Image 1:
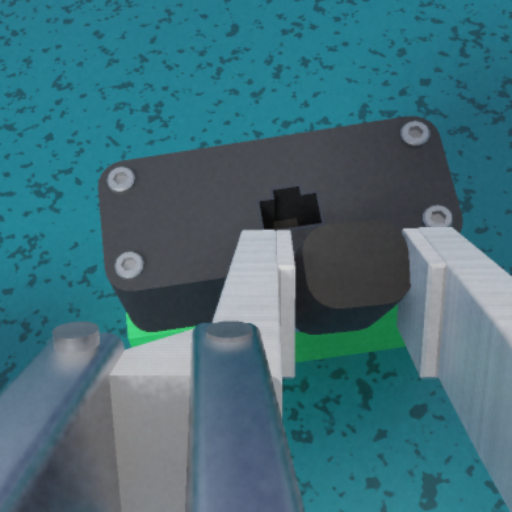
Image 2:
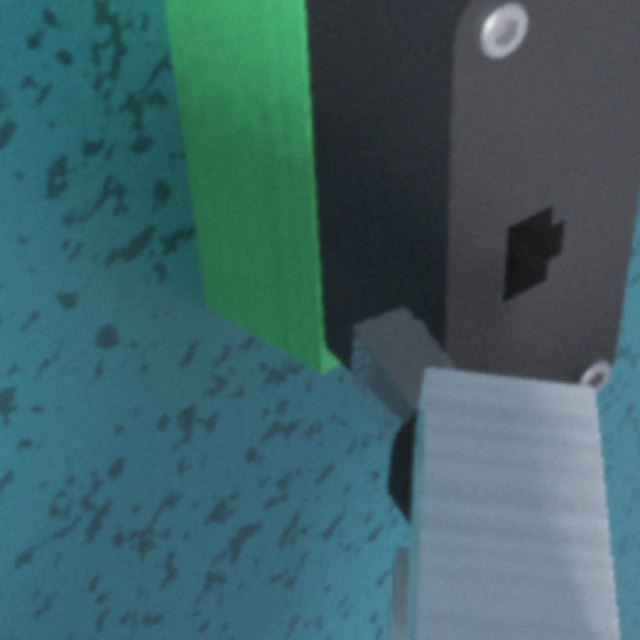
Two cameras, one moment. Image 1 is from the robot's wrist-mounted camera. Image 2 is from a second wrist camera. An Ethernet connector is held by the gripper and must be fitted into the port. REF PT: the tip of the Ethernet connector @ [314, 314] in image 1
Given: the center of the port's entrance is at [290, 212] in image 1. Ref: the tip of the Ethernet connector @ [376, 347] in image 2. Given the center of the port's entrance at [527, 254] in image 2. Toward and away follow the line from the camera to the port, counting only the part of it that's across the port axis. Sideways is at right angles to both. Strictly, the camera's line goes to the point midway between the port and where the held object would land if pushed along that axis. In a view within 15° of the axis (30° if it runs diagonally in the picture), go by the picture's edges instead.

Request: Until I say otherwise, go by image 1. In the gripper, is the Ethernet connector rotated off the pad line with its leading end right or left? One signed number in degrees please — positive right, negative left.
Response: -7.7

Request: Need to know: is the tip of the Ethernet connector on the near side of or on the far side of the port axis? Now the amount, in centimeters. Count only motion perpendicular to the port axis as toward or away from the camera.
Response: near side, 2.3 cm

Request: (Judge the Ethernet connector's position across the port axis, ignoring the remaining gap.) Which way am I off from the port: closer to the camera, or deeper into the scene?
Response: Closer to the camera.

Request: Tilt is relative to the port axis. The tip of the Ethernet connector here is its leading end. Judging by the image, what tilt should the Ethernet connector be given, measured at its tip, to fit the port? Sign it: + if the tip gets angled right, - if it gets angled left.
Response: 8.4°

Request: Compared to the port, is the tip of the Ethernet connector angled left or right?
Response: Left.

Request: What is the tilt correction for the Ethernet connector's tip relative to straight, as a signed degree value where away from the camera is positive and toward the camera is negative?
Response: -5.1°

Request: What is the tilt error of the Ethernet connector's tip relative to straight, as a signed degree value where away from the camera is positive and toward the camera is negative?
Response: +5.1°

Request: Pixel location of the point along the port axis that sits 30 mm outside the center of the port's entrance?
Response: [294, 131]

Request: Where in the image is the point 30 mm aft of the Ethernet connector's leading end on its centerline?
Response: [351, 270]

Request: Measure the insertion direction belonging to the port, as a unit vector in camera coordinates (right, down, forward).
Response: [0.09, 0.33, 0.94]

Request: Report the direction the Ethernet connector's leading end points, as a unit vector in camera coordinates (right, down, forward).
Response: [-0.05, 0.23, 0.97]

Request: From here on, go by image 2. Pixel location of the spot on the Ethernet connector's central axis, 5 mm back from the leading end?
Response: [397, 377]

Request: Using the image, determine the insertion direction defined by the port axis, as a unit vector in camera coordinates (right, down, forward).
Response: [-0.63, -0.58, 0.52]

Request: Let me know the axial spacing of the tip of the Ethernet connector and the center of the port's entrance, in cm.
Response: 0.1 cm

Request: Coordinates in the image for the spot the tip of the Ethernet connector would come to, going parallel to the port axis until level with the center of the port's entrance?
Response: [370, 341]

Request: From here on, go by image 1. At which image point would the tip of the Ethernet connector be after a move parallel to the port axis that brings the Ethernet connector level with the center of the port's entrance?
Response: [314, 316]
